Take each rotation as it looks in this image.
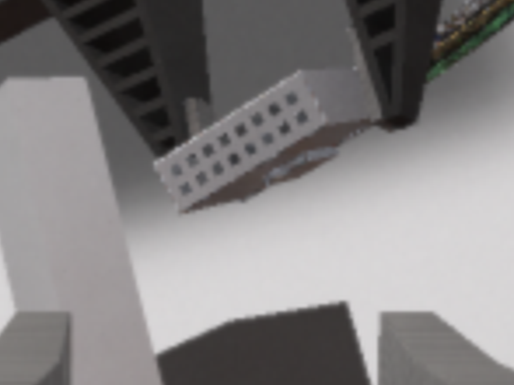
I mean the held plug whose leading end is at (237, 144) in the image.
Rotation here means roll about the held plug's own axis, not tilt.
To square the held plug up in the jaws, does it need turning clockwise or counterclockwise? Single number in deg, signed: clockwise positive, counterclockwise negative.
9

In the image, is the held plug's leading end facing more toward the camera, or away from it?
toward
